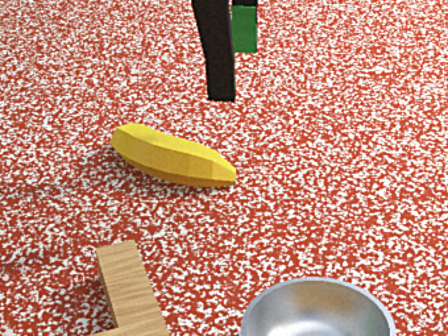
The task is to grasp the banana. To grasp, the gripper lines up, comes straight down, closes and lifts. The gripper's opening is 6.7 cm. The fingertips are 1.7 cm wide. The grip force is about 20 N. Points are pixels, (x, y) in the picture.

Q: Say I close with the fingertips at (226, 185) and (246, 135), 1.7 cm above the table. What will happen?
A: A finger catches its edge, and pushes it aside.
